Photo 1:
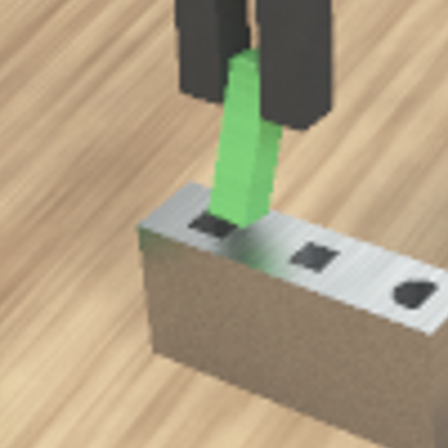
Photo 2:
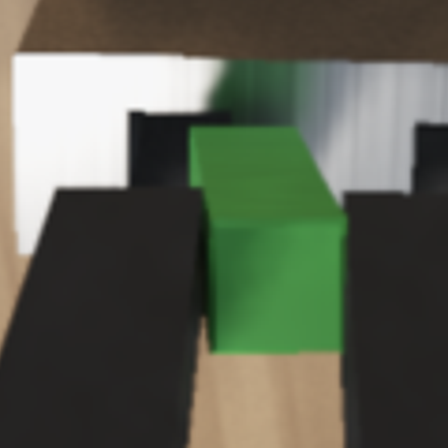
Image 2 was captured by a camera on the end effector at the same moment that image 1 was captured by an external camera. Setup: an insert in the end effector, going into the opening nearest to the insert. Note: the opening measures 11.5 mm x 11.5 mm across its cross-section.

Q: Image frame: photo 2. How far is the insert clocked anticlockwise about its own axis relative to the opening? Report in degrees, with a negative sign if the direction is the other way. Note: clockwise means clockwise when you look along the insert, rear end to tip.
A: 0.0
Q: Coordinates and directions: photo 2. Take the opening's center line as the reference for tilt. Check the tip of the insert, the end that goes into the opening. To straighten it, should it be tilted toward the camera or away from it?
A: Toward the camera
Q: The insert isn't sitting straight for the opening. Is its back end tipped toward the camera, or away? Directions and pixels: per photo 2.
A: Toward
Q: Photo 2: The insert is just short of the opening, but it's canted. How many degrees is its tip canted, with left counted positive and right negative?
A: +3.9°
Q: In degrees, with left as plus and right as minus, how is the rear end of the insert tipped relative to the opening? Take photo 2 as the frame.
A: -3.9°
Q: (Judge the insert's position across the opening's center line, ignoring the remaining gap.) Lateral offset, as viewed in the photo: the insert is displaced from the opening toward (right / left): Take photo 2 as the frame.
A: Right
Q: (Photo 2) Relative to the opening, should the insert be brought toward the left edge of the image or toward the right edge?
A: It should be brought toward the left edge.
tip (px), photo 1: (238, 214)
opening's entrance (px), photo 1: (216, 221)
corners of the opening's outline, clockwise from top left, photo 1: (186, 226), (212, 204), (247, 217), (221, 239)
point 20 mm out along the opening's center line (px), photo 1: (210, 157)
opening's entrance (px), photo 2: (178, 159)
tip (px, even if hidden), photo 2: (242, 177)
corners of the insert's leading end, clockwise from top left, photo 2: (195, 131), (290, 130), (289, 224), (194, 225)
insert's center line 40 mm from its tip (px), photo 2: (274, 275)
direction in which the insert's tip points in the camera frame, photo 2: [-0.12, -0.04, 0.99]
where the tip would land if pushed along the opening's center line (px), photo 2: (243, 159)
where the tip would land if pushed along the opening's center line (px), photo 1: (239, 229)
